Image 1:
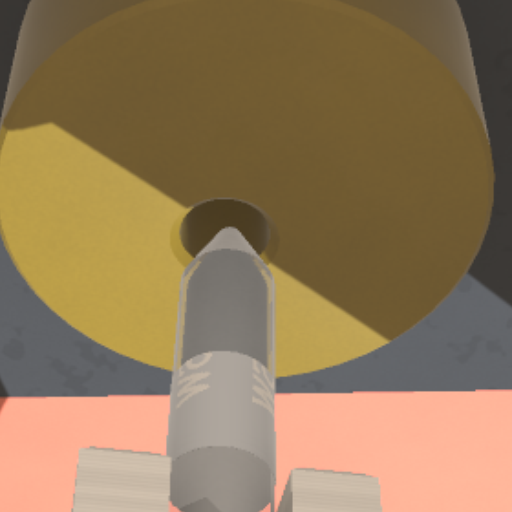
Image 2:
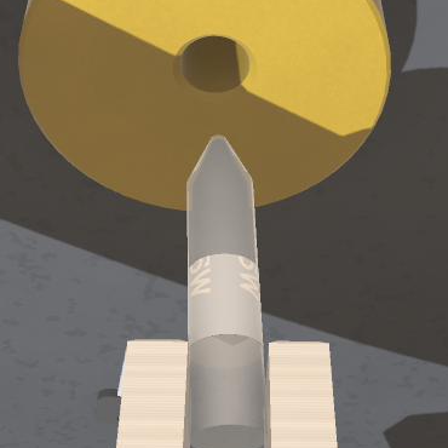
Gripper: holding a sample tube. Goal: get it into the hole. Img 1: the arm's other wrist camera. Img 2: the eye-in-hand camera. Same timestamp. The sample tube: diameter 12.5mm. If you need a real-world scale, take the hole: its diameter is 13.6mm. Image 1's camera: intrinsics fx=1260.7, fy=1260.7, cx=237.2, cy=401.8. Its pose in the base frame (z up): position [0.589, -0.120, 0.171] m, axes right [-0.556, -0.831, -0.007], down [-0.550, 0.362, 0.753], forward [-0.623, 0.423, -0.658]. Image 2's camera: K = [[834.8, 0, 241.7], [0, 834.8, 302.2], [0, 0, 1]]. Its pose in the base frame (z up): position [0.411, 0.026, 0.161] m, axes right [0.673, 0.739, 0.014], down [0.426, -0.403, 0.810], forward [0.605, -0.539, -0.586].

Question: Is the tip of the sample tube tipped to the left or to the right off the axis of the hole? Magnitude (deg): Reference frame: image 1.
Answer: Right, 0.9 degrees
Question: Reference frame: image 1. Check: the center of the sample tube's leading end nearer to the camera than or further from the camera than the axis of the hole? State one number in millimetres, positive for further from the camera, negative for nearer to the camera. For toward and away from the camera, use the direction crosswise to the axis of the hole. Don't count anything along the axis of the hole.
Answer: -9
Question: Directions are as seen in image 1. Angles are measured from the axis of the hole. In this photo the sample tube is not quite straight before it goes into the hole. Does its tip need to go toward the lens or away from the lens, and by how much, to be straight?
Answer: Toward the lens, 5.2°
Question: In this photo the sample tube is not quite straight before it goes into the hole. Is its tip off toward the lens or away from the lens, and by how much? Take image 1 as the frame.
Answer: Away from the lens, 5.2°
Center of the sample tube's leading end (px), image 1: (229, 236)
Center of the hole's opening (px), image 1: (224, 240)
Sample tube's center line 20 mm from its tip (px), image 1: (225, 330)
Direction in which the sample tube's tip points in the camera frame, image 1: [0.02, -0.69, 0.72]
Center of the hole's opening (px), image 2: (214, 70)
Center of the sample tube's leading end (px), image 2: (218, 140)
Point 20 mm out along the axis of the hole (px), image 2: (214, 142)
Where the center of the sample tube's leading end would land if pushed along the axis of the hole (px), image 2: (218, 107)
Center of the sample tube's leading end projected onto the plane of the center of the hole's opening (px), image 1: (230, 191)
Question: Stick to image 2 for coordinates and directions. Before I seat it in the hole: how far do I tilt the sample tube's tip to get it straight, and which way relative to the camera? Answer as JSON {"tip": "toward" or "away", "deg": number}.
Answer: {"tip": "away", "deg": 5.0}
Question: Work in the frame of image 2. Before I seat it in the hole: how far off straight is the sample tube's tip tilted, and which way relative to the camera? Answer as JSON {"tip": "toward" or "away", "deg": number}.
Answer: {"tip": "toward", "deg": 5.0}
